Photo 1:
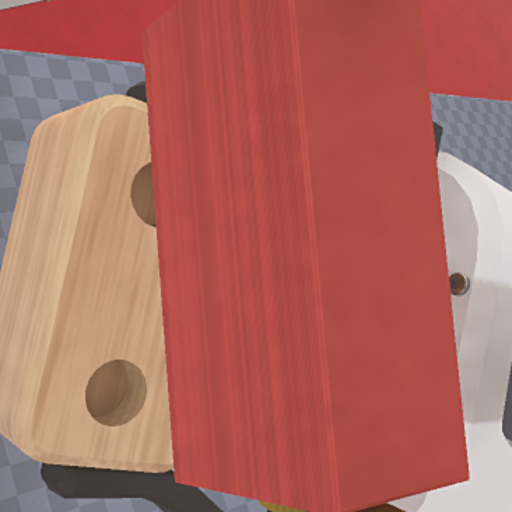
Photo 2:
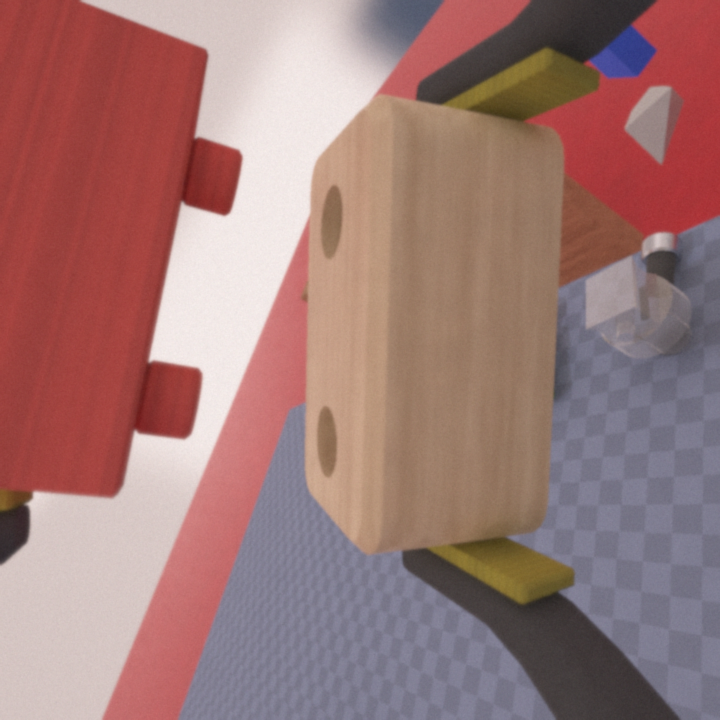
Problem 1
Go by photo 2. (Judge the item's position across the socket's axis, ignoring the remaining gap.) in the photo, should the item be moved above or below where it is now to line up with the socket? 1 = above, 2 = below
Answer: 2

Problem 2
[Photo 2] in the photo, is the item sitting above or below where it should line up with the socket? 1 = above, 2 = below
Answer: 1

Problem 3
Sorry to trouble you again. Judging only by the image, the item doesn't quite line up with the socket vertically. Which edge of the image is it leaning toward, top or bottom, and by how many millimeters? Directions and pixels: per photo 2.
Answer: Top, 5.3 mm

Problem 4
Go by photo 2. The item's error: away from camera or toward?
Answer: Away from the camera.

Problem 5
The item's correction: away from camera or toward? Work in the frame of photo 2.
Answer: Toward the camera.

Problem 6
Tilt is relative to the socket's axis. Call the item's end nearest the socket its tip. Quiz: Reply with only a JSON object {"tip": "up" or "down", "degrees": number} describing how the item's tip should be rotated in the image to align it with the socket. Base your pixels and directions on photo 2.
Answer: {"tip": "up", "degrees": 10.4}

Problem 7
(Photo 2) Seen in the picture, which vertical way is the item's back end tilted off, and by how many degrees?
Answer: Up, 10.4°

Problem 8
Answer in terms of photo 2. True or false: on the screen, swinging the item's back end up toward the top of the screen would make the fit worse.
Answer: True
